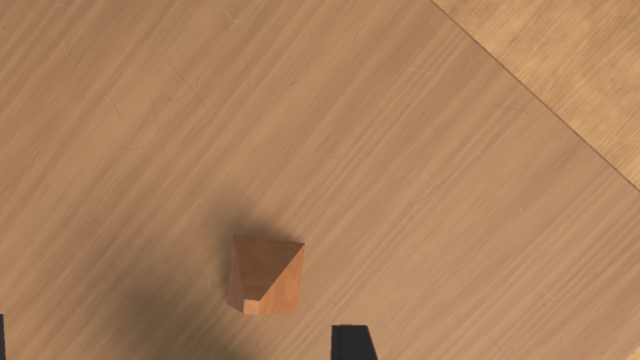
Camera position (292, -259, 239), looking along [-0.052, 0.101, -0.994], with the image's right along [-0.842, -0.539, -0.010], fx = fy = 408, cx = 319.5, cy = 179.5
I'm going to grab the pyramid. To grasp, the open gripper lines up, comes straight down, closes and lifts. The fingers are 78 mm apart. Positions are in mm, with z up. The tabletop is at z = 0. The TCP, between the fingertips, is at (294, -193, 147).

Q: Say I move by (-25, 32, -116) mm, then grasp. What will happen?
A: It's held firmly, and lifts cleanly.
